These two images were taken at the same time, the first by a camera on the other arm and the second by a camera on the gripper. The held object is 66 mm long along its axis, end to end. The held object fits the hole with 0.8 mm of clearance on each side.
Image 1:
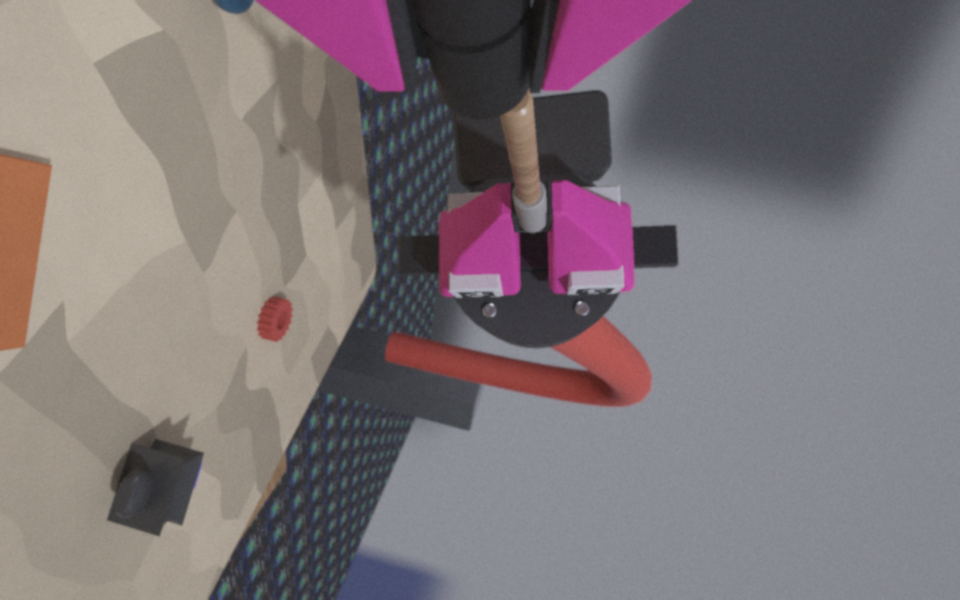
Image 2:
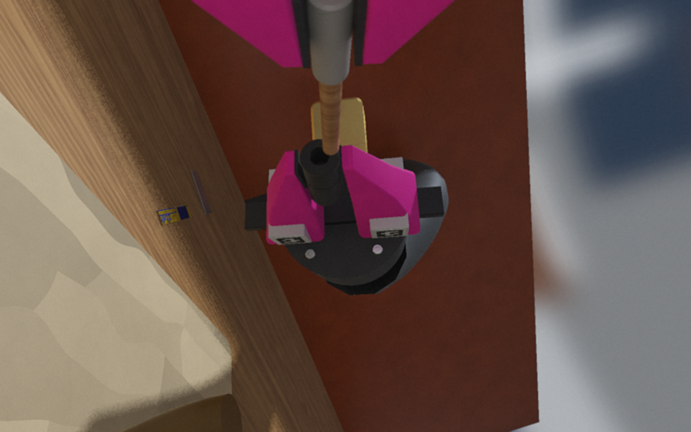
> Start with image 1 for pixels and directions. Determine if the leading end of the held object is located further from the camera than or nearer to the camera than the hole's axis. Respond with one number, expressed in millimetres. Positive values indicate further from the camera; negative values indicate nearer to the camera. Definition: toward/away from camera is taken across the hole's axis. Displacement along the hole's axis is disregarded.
-0.7
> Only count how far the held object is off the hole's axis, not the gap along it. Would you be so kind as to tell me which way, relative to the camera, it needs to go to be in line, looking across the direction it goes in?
Away from the camera
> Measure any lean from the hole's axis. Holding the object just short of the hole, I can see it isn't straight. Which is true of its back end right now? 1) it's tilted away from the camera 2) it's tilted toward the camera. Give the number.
1
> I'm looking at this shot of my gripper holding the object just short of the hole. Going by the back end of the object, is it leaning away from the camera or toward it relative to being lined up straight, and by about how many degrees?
Away from the camera, 4°
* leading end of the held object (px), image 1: (514, 98)
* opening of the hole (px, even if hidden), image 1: (483, 77)
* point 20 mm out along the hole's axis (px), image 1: (494, 147)
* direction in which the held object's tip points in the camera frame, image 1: [-0.15, -0.12, -0.98]
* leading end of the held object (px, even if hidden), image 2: (330, 147)
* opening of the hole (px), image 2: (319, 156)
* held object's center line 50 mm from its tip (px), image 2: (330, 50)
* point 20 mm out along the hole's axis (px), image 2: (314, 126)
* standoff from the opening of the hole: 5.2 mm
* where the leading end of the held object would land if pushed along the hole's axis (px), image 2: (331, 154)
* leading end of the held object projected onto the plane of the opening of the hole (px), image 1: (513, 77)
